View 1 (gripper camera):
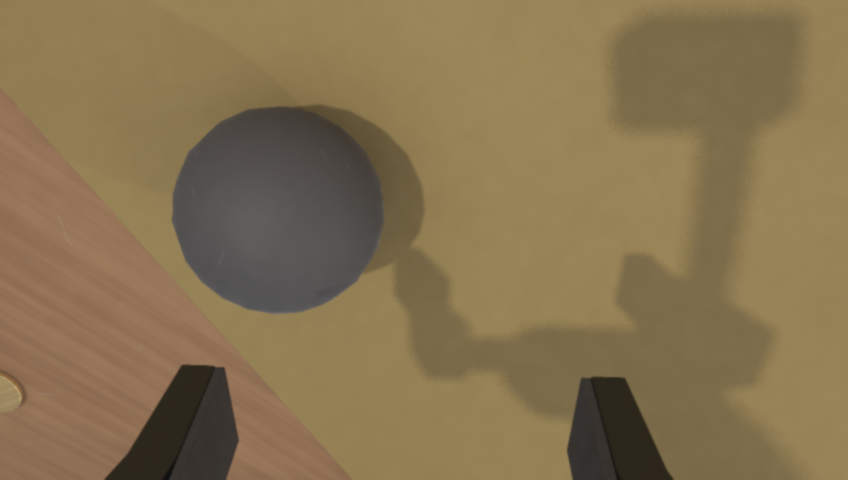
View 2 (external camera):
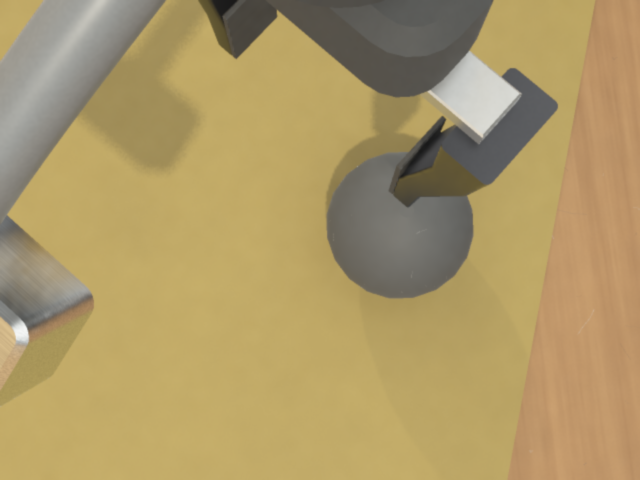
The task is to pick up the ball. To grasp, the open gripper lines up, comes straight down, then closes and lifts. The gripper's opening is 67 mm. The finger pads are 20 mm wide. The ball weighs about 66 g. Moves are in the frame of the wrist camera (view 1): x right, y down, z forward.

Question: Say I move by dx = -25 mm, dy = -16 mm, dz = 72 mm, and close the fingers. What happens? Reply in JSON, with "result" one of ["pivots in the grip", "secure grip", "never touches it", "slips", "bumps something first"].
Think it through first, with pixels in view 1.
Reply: Open fingertips: (220, 292) and (438, 298)
Their height above the table: 35 mm
Way in: a finger hits the ball at (206, 281).
Answer: {"result": "bumps something first"}

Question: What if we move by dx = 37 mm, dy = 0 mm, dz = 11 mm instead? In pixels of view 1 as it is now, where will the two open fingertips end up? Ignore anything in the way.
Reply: (419, 391) and (734, 401)
